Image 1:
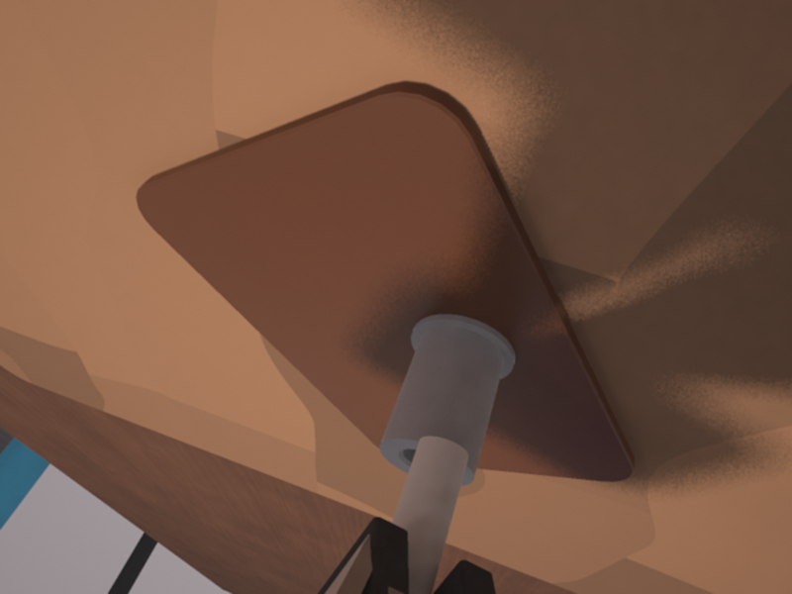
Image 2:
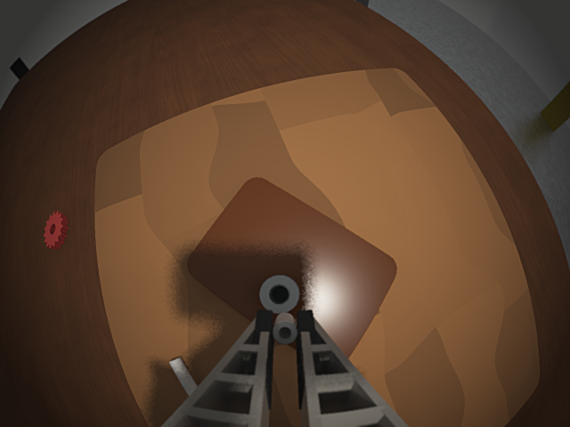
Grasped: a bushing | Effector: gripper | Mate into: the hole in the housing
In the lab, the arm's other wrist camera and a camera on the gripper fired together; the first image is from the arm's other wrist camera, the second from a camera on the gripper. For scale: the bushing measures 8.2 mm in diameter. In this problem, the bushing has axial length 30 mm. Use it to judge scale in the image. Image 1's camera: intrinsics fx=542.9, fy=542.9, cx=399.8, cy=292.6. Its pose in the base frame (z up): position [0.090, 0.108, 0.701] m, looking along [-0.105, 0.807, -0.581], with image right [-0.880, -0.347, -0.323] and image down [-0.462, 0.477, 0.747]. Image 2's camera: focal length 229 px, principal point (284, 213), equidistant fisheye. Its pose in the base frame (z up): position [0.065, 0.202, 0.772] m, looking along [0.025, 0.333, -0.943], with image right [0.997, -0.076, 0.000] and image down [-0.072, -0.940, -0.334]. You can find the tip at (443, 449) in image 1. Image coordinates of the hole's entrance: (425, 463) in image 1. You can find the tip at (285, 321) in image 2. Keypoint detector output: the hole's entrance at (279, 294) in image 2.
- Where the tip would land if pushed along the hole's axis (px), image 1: (445, 441)
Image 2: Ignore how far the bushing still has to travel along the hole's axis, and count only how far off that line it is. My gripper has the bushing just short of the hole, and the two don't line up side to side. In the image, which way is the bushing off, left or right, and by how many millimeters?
Right, 2.7 mm
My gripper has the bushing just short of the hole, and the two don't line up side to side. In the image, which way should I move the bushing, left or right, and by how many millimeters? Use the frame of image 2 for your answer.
Left, 2.7 mm
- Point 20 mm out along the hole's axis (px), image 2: (277, 295)
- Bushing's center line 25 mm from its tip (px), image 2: (285, 330)
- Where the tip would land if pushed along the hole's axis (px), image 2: (285, 320)
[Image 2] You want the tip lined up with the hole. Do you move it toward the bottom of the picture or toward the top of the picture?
Up
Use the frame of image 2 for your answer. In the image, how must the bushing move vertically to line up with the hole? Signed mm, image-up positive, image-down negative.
+12.3 mm
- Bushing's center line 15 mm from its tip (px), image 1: (414, 544)
